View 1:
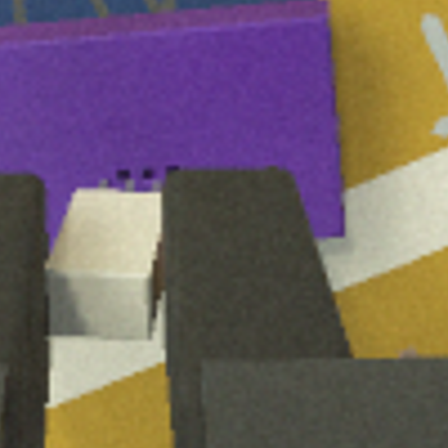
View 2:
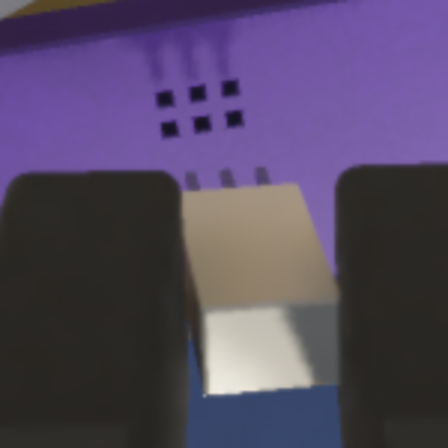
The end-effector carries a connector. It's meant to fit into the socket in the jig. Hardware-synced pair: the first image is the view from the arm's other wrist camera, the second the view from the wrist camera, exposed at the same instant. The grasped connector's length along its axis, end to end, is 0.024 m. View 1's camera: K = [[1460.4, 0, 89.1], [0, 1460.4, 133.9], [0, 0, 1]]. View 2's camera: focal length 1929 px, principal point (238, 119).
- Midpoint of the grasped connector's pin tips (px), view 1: (131, 195)
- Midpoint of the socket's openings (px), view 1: (150, 186)
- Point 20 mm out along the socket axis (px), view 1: (127, 266)
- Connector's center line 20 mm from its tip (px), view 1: (104, 284)
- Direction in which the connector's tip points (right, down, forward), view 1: [0.14, -0.33, 0.93]
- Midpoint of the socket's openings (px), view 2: (199, 109)
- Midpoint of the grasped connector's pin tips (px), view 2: (225, 190)
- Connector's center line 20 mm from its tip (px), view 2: (263, 315)
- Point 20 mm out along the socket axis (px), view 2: (231, 215)
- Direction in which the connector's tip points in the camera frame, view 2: [-0.12, -0.36, 0.92]
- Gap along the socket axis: 9.6 mm
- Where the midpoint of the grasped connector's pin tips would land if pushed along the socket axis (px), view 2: (211, 141)
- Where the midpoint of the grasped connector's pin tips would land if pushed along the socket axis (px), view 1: (142, 161)
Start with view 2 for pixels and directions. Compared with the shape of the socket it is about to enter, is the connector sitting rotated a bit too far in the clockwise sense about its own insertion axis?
Yes
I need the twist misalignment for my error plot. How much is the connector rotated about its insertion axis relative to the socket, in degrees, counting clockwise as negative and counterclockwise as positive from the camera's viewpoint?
-5.8°
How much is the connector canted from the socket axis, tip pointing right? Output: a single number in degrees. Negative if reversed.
0.0
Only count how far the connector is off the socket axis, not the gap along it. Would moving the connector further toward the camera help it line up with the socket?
Yes
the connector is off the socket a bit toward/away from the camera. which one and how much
away, 2.8 mm
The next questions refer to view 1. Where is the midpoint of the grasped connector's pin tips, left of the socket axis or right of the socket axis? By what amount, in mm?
Left, 1.5 mm
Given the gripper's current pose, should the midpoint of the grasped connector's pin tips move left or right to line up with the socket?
Right
